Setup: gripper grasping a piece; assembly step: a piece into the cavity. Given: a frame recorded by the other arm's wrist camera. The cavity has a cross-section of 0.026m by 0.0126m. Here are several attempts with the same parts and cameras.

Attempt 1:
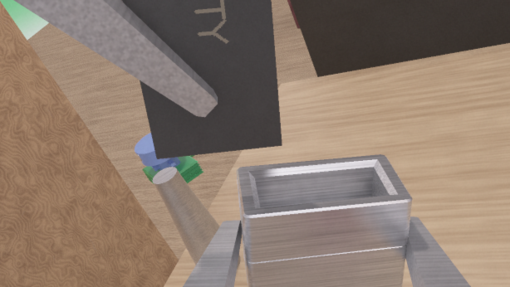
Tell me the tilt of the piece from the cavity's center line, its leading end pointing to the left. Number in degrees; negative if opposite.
-2

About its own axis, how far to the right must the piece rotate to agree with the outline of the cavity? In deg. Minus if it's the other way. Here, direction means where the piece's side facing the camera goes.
1

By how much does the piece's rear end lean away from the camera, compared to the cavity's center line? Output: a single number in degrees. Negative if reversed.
0

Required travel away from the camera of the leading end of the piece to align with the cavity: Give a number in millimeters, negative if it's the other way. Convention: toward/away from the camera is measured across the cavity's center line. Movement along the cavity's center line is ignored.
2.2

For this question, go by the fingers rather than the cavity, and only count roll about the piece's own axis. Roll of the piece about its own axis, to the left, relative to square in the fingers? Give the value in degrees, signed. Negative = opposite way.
0

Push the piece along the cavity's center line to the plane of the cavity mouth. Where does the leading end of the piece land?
[224, 192]

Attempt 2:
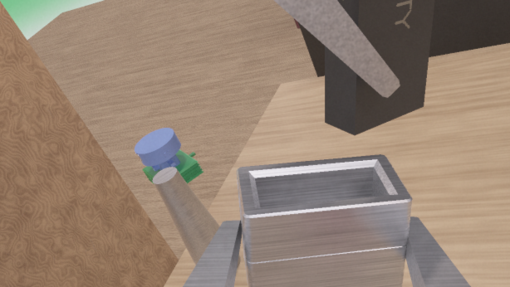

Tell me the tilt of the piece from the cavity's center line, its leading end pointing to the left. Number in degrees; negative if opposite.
-1

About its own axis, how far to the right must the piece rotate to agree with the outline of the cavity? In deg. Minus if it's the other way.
-31

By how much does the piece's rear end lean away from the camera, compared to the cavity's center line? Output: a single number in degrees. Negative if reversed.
0

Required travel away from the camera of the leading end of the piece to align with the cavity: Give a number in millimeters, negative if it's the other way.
-21.1

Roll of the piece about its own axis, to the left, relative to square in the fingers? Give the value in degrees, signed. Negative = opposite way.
-31

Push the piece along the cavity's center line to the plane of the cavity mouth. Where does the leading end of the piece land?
[373, 138]

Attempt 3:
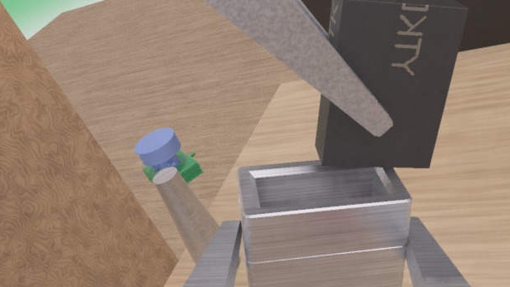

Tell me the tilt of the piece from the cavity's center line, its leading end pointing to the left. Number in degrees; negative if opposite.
6

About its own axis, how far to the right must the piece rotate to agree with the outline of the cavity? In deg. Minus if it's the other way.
2

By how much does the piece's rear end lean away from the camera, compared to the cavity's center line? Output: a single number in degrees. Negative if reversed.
2

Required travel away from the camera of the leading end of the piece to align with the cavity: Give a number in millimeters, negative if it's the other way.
-7.2

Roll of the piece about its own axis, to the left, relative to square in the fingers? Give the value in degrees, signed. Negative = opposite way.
0

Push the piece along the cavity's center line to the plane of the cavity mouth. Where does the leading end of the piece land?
[370, 166]

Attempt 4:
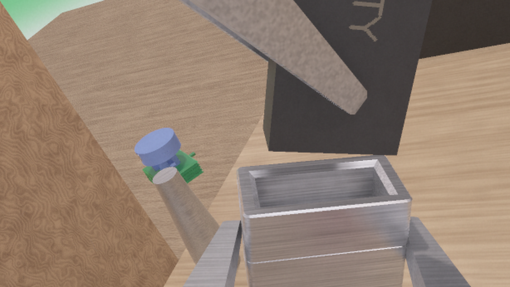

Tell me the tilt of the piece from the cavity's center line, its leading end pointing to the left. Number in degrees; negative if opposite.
7

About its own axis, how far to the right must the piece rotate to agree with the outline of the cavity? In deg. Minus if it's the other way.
0

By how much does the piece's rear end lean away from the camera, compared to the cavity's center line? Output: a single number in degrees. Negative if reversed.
2

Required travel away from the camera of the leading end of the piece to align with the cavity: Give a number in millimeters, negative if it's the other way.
8.4

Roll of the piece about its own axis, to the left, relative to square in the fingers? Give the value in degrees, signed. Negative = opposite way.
20

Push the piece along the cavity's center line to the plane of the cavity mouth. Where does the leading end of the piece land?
[327, 204]

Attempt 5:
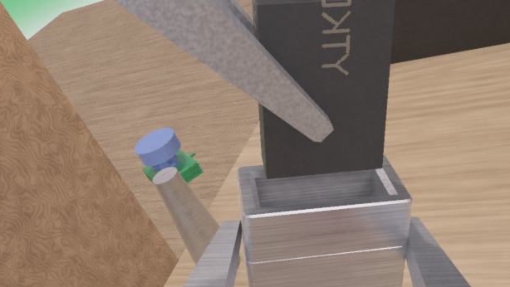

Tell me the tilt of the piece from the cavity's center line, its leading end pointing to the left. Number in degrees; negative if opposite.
0

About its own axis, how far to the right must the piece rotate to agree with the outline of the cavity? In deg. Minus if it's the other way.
0

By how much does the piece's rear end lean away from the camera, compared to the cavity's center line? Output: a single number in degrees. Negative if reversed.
0

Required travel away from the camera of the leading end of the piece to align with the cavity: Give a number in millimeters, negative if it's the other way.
0.0

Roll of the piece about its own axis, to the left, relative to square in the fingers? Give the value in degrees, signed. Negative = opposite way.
0

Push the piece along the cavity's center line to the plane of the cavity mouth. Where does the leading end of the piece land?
[320, 182]

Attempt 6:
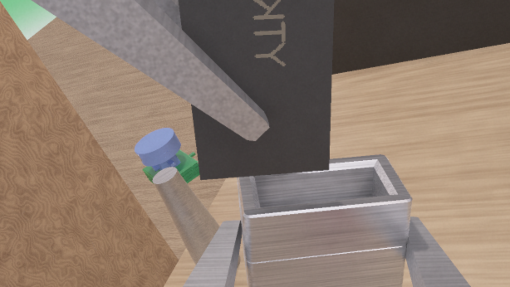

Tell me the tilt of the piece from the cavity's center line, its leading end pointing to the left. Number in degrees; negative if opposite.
1

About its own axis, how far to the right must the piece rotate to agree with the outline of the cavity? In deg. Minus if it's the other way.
1

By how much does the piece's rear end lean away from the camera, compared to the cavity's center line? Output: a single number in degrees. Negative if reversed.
-1

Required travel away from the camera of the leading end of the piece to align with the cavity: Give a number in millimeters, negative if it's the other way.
8.3

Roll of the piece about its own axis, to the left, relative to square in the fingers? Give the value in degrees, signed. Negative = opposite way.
-1

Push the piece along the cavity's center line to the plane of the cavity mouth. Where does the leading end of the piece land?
[265, 205]

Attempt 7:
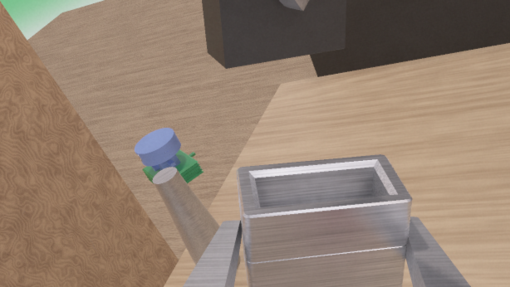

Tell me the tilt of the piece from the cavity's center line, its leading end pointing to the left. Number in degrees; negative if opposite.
0

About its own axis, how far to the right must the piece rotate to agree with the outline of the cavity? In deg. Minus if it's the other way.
-17

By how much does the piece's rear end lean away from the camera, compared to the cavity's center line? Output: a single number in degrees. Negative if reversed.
0

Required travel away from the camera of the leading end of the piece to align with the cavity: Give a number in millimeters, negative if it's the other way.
-0.9

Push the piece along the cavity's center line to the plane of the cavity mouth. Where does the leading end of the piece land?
[281, 180]

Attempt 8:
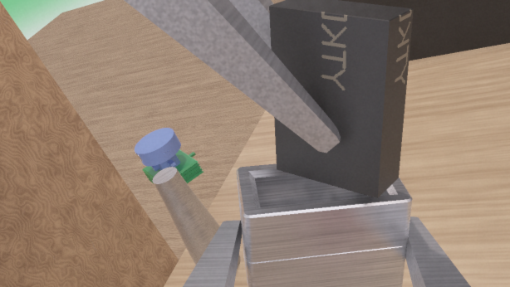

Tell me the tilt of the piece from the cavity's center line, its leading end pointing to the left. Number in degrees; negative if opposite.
0

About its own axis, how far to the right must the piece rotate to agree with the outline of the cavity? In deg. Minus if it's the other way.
42

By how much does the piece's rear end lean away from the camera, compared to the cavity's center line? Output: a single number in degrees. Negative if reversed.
1

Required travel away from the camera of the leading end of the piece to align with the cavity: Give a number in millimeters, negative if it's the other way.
0.8

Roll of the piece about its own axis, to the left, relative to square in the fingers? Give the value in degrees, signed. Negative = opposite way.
26

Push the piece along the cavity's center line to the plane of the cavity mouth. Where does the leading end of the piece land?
[336, 184]
